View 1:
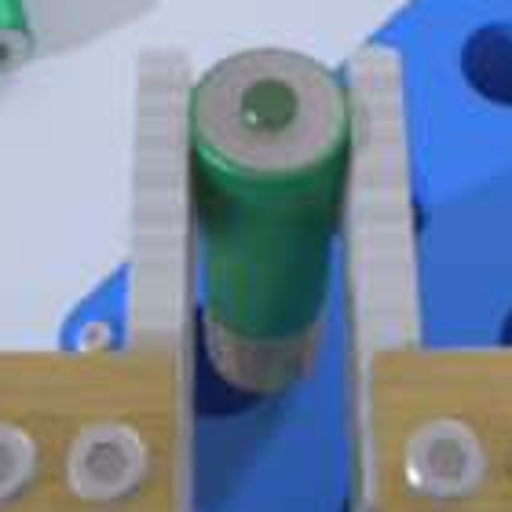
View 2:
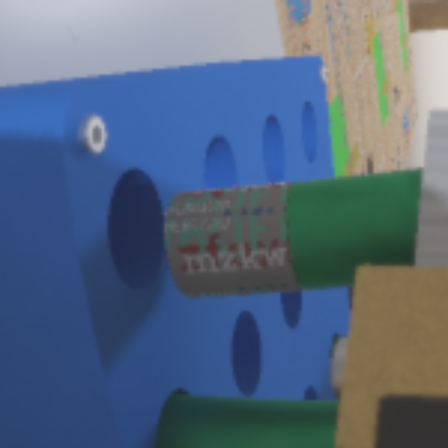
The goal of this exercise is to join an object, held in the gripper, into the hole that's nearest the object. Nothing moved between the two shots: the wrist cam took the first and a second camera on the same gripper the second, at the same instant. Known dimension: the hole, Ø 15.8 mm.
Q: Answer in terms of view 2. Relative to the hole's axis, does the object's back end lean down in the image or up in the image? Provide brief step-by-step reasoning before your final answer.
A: Leading end at (183, 245)
20 mm back along its center line: (327, 233)
If it were straight, that would be at (326, 243)
The difference has a component of 10.2 px up in the image
At about 7.75 px/mm, that's 10.2 / 7.75 = 1.3 mm
Its back end leans asin(1.3 / 20) = 4° that way, so its leading end points down in the image
=> Up
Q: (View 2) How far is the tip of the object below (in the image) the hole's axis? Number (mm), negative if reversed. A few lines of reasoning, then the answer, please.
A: Leading end at (183, 245), hole at (138, 229)
Gap along the axis ≈ 3.7 mm
Pushed straight in, it lands at (158, 244)
Its miss has a component of 15.1 px down in the image
Scale that way ≈ 7.57 px/mm
Offset = 15.1 / 7.57 = 2.0 mm
=> 2.0
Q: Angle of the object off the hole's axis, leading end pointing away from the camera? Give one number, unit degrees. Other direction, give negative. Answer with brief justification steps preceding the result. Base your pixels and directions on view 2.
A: If it were straight, the object would be seen about 65° from end-on
It's seen about 69° from end-on
Its back end leans 69 - 65 = 4° farther from the camera, so its leading end points closer to the camera
=> -4
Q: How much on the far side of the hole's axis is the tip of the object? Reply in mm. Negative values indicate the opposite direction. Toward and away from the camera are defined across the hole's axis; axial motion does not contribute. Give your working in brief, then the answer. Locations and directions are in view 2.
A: View 2: leading end at (183, 245), hole at (138, 229)
View 1: leading end at (263, 339), hole at (217, 358)
Let g be the gap along the axis, d the offset away from view 2's camera, and s the offset downward in view 2
s ≈ 2.0 mm
In view 2 it looks 6.0 mm out along the axis: 0.88 g + 0.47 d - 0.01 s = 6.0
In view 1 it looks 6.2 mm across the axis (right is positive): 0.94 d + 0.33 s = 6.2
Solving: g = 3.7 mm, d = 5.9 mm
=> 5.9
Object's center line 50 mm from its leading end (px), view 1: (269, 108)
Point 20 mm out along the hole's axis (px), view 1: (207, 305)
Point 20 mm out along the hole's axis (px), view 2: (284, 228)
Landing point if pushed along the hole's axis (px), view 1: (263, 348)
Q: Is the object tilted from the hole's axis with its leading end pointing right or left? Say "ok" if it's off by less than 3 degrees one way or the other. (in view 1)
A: ok
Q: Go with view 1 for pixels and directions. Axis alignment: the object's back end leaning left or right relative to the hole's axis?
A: Right
